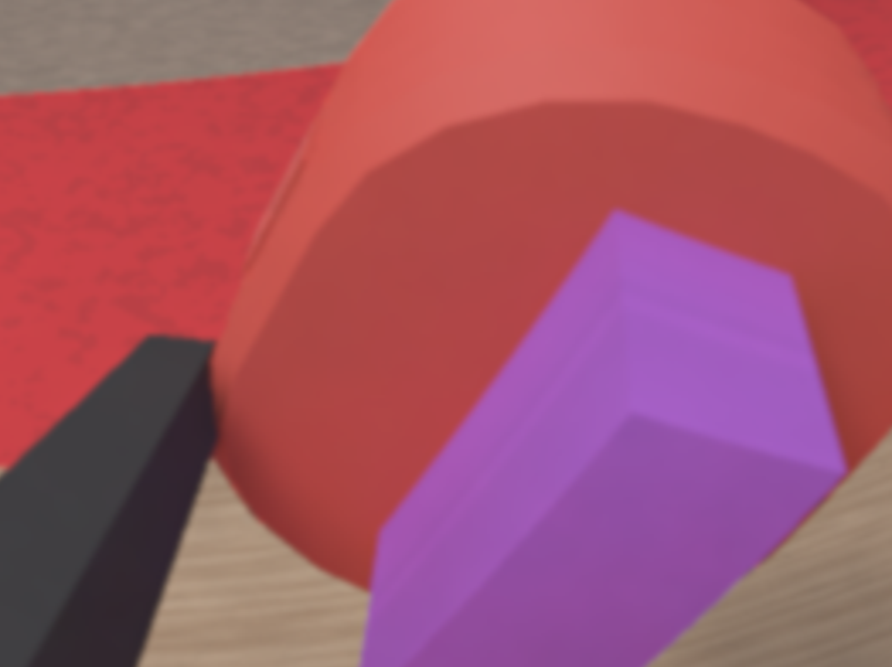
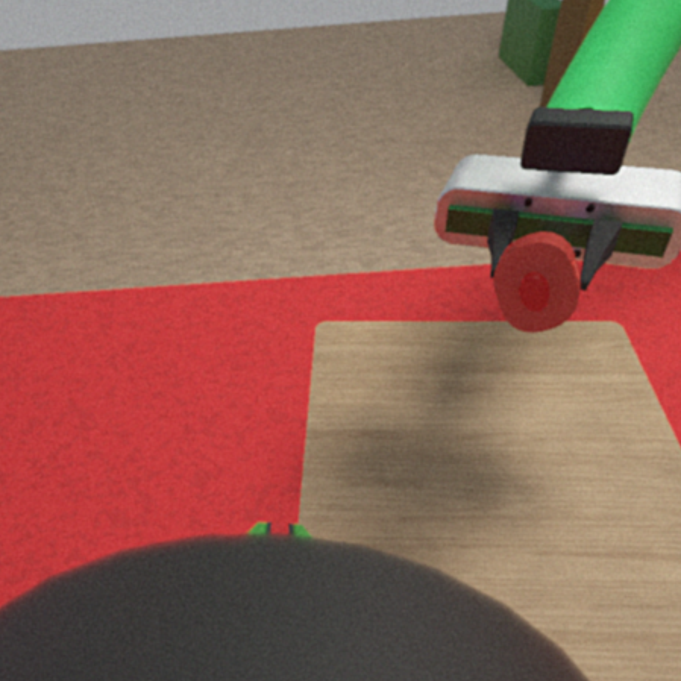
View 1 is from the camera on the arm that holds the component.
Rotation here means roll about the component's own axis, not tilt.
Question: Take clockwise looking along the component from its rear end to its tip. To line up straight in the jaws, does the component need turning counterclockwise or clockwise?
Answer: counterclockwise

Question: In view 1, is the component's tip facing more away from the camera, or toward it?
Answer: away

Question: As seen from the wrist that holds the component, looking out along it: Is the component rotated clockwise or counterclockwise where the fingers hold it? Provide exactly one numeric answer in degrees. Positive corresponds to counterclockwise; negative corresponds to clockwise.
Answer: -28

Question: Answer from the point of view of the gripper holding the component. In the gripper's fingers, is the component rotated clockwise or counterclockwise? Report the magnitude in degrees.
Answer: clockwise, 28°
